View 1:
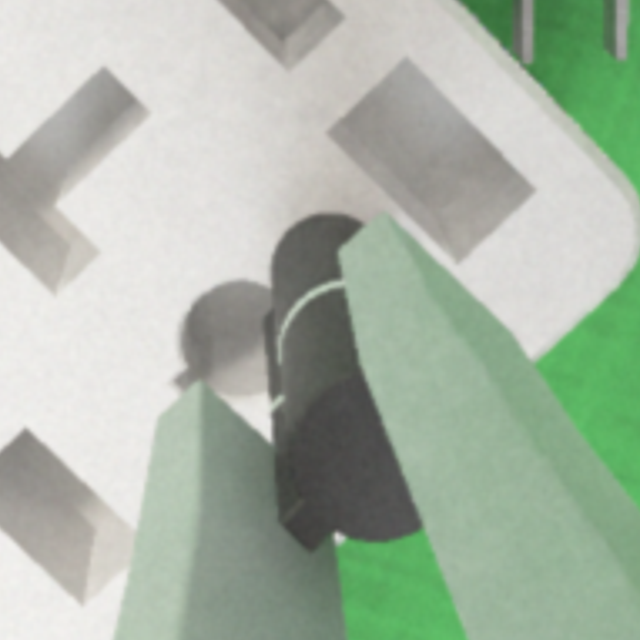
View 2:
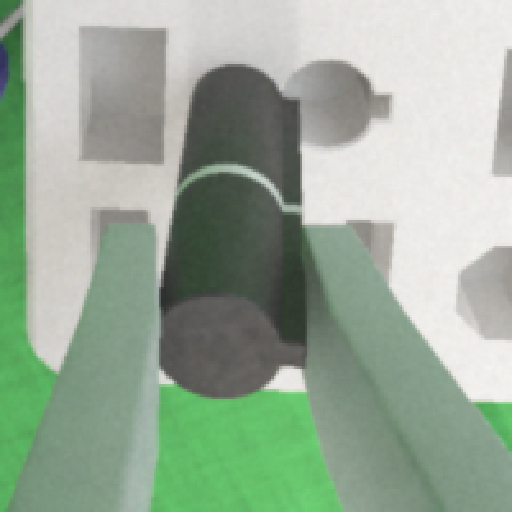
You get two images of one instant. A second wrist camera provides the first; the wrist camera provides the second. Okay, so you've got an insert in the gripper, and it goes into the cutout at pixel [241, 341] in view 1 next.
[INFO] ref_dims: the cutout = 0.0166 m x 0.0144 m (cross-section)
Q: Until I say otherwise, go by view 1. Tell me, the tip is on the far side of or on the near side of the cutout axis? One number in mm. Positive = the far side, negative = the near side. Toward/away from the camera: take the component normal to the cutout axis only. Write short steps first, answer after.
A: View 1: tip at (329, 271), cutout at (241, 341)
View 2: tip at (237, 104), cutout at (327, 105)
Let g be the gap along the axis, d the offset away from view 1's camera, and s the offset to the right in view 1
s ≈ 11.1 mm
In view 1 it looks -7.3 mm out along the axis: 0.43 g + 0.9 d - 0.07 s = -7.3
In view 2 it looks -3.1 mm out along the axis: 0.46 g - 0.51 d - 0.73 s = -3.1
Solving: g = 1.9 mm, d = -8.1 mm
So: -8.1
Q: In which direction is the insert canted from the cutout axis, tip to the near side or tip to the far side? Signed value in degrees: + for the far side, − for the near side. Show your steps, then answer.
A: Tip at (329, 271)
30 mm back along its center line: (354, 367)
If it were straight, that would be at (355, 399)
The difference has a component of 31.3 px to the near side
At about 10.29 px/mm, that's 31.3 / 10.29 = 3.0 mm
Its tail end leans asin(3.0 / 30) = 6° that way, so its tip points to the far side
So: +6
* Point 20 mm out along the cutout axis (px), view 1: (244, 429)
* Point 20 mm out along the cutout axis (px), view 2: (345, 174)
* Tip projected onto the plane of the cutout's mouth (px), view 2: (236, 98)
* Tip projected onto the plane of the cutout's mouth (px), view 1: (328, 264)
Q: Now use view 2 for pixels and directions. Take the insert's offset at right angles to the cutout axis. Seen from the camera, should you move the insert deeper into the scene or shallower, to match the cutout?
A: Deeper
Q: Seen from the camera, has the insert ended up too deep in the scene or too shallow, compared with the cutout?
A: Too shallow
